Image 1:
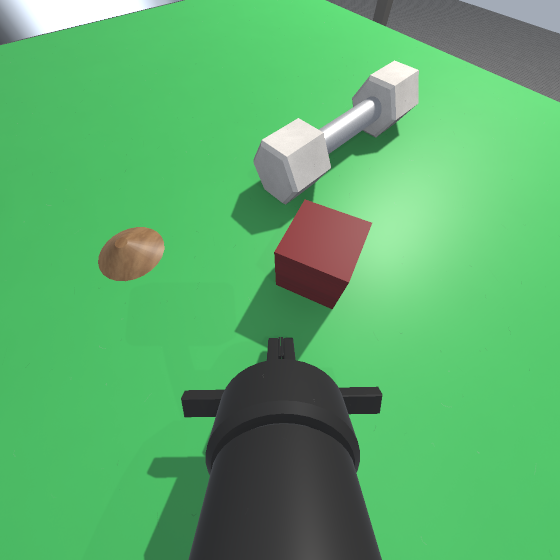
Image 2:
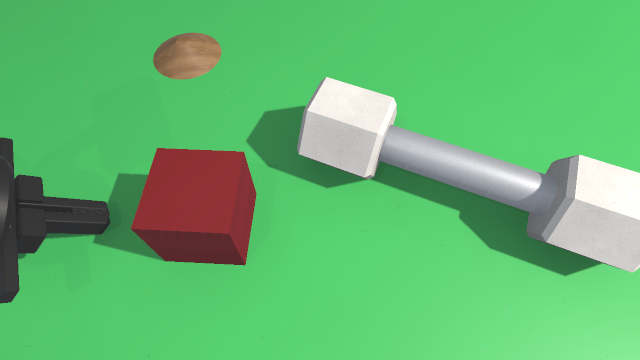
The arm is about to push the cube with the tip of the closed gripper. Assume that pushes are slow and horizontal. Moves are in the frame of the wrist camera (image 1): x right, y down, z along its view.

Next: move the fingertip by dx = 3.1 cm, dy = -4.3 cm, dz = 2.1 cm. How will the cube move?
It slides, and turns counterclockwise by about 20° (seen from above).
